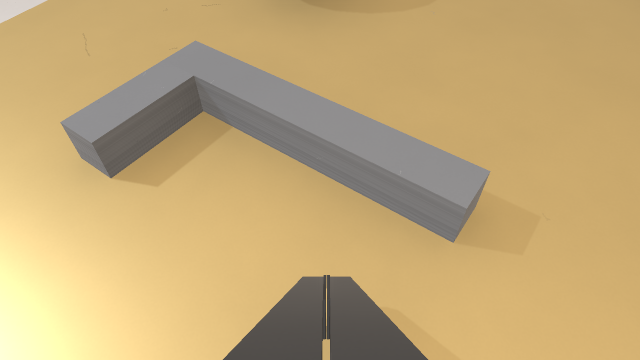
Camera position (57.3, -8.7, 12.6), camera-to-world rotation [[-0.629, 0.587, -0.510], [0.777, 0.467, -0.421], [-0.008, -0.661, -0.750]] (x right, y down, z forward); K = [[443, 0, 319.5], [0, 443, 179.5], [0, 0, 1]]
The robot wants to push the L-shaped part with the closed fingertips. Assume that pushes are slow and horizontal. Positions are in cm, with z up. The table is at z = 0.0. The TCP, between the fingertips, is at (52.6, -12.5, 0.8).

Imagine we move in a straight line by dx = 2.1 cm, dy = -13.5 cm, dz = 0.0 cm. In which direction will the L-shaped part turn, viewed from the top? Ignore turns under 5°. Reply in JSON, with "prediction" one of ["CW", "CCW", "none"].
{"prediction": "none"}
